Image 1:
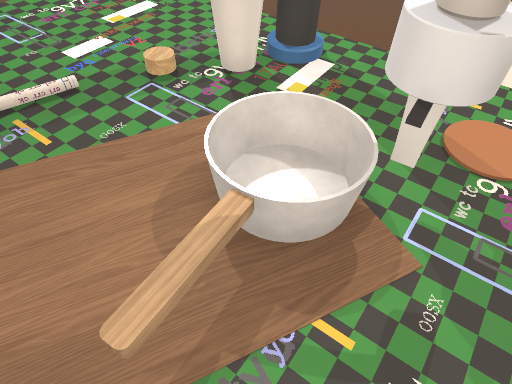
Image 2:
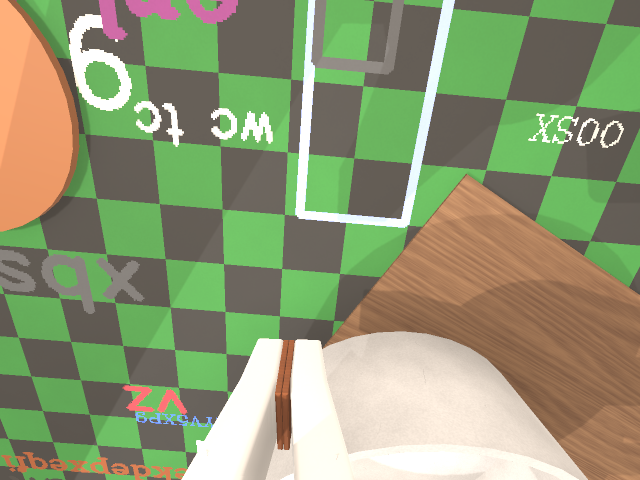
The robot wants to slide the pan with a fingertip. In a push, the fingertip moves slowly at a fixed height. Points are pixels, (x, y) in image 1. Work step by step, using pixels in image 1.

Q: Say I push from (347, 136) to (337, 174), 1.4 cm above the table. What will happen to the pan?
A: Center of mass: (282, 175)
Looking along the push, its line passes 5.0 cm left of the center of mass.
Pushing on the left turns it clockwise.
Answer: It slides, and turns clockwise by about 20° (seen from above).
